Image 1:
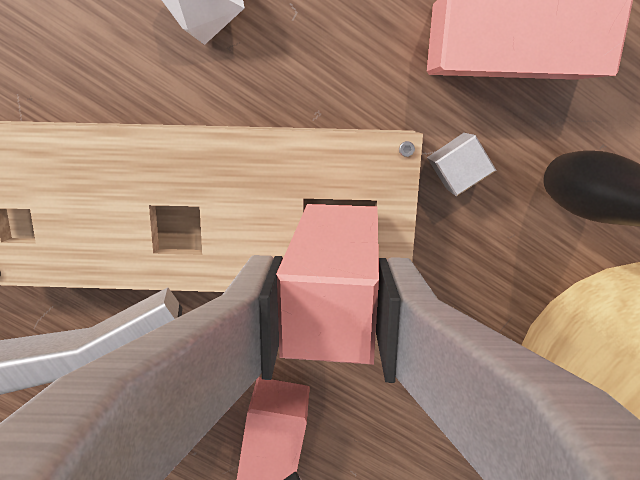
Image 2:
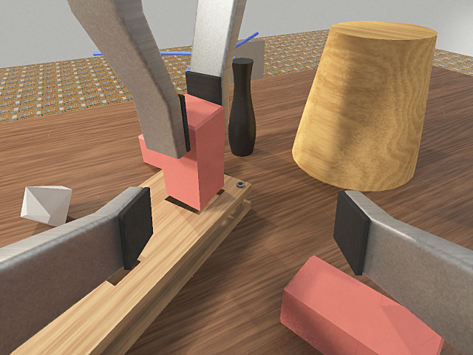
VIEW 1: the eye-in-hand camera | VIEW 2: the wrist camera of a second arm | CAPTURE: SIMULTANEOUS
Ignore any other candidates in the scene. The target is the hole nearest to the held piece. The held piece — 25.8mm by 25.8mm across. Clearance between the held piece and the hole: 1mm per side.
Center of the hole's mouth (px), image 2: (195, 194)

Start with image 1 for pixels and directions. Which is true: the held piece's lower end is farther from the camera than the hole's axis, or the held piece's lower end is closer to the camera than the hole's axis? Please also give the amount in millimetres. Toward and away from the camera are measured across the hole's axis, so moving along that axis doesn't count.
0.1 mm farther

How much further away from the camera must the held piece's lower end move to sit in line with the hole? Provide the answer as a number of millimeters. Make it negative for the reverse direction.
-0.1
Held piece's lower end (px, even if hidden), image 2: (195, 191)
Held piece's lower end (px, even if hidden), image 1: (341, 236)
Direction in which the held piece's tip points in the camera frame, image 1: [0.11, -0.38, 0.92]
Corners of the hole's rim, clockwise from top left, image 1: (303, 198), (377, 200), (373, 269), (302, 267)

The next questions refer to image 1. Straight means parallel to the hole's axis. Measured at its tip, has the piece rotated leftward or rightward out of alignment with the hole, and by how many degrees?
Rightward, 5°

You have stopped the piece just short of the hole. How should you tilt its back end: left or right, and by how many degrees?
Right, 5°
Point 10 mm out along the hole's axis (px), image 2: (193, 182)
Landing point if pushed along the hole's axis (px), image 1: (341, 235)
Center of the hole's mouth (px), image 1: (338, 234)
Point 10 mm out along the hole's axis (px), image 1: (339, 242)

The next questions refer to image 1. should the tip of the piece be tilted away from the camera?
yes

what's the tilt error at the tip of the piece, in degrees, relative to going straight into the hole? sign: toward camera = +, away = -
+6°
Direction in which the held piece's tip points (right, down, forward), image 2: [-0.04, 0.73, 0.68]
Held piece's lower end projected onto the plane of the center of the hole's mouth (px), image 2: (196, 194)
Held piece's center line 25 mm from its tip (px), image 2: (193, 161)

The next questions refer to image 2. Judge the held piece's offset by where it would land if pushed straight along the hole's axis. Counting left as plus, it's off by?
-0.6 mm

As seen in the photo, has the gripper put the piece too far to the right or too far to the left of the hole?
It has put it too far to the right.

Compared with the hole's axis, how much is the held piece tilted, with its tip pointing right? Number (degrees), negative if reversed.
-1
